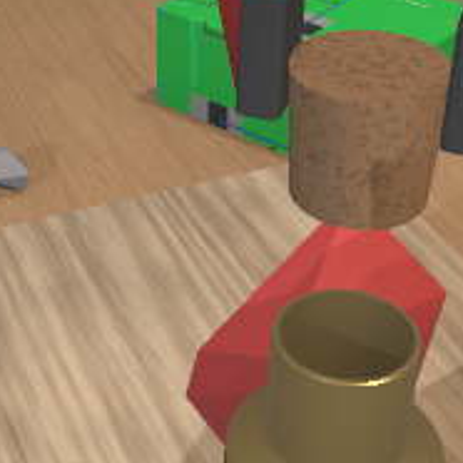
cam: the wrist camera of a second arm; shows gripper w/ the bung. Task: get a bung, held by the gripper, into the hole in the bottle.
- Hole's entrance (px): [346, 333]
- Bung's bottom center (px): [357, 190]
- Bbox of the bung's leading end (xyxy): [288, 154, 427, 230]
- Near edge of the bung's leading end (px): [353, 229]
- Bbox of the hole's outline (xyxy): [278, 291, 414, 379]
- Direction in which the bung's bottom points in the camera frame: [0.00, 0.84, 0.55]
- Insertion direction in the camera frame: [0.00, 0.84, 0.55]
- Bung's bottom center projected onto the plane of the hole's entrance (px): [341, 341]
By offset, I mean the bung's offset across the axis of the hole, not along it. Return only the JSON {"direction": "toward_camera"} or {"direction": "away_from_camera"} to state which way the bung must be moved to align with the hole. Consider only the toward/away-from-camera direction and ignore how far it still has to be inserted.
{"direction": "away_from_camera"}
